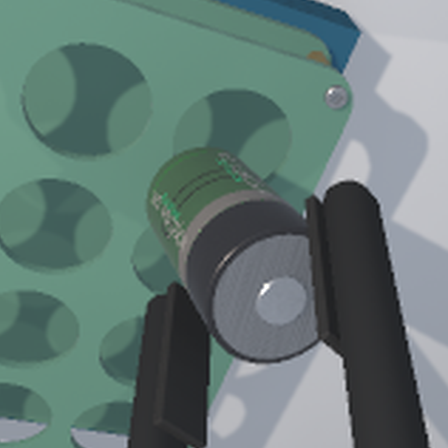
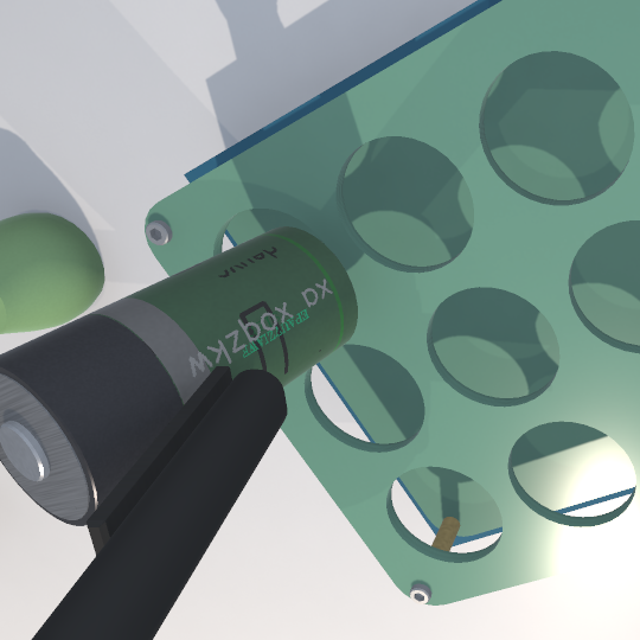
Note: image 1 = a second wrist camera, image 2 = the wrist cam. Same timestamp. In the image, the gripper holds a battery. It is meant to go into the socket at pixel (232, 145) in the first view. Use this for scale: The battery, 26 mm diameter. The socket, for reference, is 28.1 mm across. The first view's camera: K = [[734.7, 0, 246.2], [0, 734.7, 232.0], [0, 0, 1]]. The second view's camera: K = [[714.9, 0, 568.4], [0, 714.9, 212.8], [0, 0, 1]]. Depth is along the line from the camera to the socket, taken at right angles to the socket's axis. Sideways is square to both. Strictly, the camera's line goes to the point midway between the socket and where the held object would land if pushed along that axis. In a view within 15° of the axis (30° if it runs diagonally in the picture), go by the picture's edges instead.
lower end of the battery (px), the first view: (201, 201)
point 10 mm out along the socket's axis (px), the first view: (238, 166)
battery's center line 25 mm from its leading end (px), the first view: (235, 242)
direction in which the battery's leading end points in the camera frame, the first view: [-0.32, -0.37, 0.87]
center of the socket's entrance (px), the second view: (275, 271)
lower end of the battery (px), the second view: (306, 288)
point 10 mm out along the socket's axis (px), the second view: (246, 293)
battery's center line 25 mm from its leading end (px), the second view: (192, 354)
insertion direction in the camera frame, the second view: [0.18, -0.36, 0.92]
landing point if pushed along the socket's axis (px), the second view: (329, 268)
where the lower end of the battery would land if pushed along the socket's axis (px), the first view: (199, 181)
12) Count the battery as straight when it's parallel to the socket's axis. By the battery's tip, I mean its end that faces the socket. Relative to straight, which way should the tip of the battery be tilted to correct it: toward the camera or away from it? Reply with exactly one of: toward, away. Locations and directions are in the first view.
toward
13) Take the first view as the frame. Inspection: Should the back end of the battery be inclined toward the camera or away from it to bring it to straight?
The back end should be inclined 10° away from the camera.
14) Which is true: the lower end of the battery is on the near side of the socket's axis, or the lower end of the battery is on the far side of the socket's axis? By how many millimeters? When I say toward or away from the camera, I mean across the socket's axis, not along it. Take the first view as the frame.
8.0 mm to the far side
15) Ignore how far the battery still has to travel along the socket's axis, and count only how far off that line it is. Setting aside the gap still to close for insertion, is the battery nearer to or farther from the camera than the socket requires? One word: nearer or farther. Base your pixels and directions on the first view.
farther
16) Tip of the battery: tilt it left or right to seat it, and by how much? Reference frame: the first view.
Right by 13°
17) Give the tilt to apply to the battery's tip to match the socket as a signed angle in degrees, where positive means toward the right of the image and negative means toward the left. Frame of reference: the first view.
+13°
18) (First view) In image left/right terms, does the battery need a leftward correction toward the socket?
No
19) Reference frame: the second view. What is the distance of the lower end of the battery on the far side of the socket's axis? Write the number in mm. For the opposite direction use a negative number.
-10.5
